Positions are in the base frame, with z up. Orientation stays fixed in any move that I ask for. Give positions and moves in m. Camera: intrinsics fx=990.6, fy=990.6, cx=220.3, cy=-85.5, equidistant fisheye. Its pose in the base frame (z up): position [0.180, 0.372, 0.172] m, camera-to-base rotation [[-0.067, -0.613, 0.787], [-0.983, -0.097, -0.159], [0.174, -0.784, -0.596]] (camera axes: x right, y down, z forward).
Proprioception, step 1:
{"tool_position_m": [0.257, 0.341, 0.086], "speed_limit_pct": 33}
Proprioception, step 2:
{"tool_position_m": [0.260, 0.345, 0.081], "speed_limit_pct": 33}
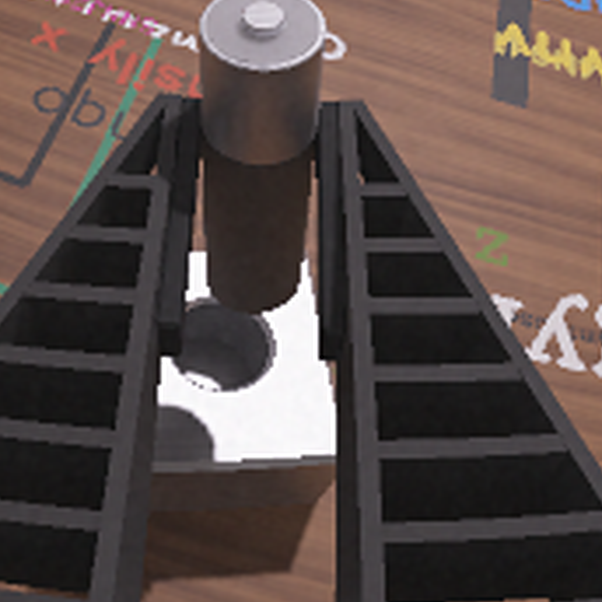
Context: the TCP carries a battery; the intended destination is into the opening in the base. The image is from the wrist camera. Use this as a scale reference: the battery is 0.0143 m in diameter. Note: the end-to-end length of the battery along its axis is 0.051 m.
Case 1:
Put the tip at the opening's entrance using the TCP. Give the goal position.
[0.262, 0.345, 0.055]
